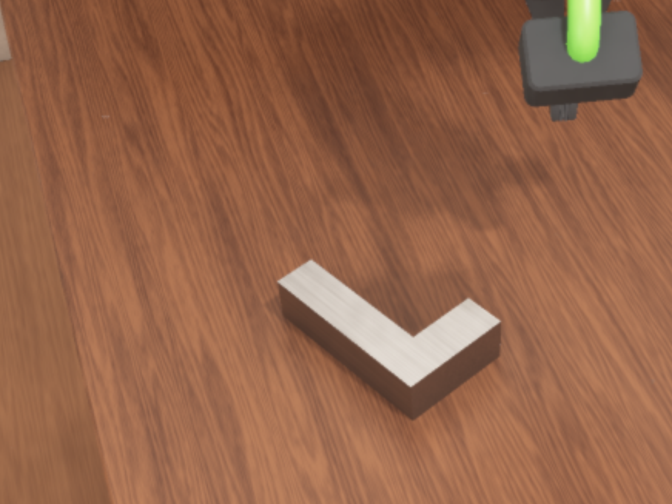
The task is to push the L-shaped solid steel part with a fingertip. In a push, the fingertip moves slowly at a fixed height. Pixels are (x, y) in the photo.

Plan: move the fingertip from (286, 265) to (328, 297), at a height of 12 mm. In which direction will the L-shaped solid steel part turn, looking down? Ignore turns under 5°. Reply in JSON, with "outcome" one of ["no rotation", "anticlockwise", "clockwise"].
{"outcome": "no rotation"}
